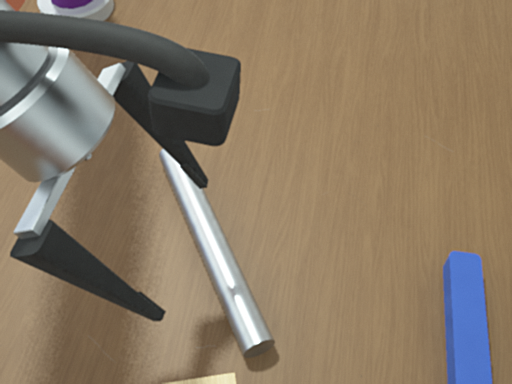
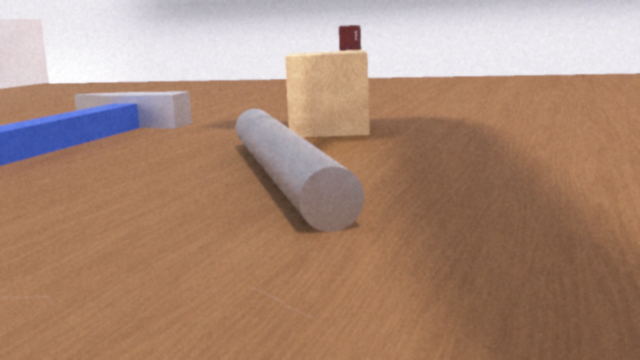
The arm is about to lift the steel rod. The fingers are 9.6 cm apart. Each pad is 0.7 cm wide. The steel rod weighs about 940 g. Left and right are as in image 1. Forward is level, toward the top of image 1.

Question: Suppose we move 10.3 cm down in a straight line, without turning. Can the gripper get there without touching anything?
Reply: No.
